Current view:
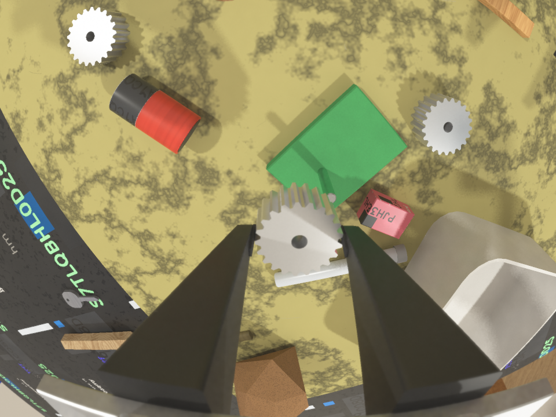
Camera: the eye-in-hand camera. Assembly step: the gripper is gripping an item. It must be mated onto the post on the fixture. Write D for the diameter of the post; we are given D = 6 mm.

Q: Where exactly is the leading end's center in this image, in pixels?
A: [296, 218]

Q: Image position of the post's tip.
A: [330, 198]

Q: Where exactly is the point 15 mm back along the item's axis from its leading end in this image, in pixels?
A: [298, 236]

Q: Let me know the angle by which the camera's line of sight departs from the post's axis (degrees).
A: 28 degrees

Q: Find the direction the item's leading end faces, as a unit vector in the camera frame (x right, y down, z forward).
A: [-0.02, -0.47, 0.88]

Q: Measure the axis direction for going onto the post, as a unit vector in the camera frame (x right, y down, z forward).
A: [0.01, -0.47, 0.88]

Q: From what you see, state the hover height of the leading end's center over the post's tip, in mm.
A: 17.6 mm

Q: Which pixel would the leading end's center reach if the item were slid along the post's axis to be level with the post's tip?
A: [294, 201]

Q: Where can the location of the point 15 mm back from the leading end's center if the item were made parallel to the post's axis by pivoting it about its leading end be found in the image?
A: [297, 237]

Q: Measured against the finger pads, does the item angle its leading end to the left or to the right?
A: left

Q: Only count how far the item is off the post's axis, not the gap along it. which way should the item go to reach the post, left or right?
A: right

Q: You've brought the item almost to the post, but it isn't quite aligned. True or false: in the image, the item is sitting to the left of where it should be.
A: True
